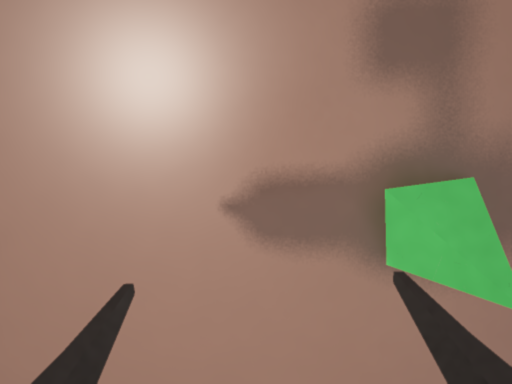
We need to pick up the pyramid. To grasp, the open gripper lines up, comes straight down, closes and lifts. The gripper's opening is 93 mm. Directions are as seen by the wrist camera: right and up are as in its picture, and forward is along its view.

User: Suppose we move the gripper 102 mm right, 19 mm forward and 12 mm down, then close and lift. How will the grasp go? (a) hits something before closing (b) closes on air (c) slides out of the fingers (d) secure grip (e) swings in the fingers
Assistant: d

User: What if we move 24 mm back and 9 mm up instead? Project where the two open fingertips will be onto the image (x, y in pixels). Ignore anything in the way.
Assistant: (106, 278) and (424, 264)

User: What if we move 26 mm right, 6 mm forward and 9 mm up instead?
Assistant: (208, 259) and (455, 248)

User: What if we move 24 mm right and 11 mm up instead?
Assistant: (200, 258) and (460, 246)
